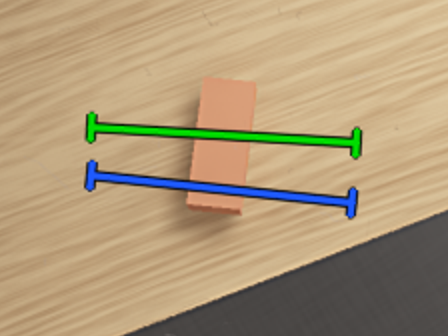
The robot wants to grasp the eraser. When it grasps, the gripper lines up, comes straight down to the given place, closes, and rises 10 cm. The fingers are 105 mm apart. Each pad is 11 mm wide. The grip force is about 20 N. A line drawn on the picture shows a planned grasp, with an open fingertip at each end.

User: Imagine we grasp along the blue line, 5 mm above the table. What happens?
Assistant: It's held firmly, and lifts cleanly.
